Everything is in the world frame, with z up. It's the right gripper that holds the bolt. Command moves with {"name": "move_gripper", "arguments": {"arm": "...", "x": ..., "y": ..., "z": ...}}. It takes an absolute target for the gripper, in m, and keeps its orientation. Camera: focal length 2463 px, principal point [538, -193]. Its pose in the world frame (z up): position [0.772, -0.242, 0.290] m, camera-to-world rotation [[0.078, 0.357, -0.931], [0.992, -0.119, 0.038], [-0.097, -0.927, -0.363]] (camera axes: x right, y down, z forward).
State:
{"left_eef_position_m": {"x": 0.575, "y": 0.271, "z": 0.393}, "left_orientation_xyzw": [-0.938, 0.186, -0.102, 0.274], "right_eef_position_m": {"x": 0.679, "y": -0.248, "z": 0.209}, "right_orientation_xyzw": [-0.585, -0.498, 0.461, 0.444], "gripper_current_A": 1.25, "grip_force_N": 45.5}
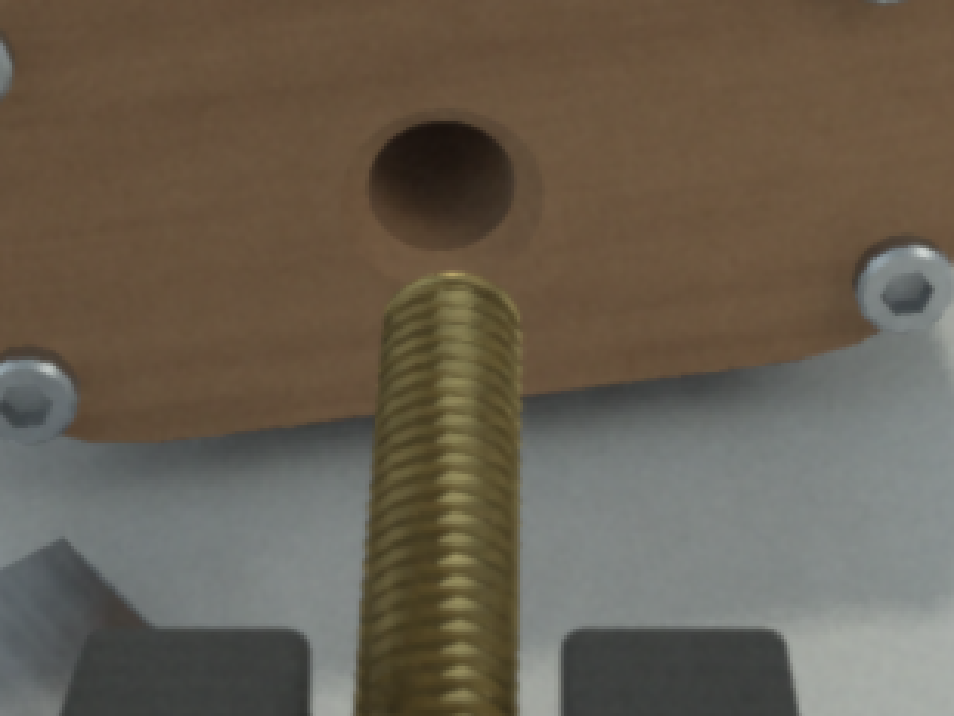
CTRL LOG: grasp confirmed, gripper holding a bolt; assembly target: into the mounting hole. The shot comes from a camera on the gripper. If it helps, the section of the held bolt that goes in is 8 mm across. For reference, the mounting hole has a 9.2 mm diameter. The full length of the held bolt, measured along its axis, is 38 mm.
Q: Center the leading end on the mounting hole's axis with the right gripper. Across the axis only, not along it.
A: {"name": "move_gripper", "arguments": {"arm": "right", "x": 0.679, "y": -0.248, "z": 0.209}}

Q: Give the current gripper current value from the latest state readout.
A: 1.25 A
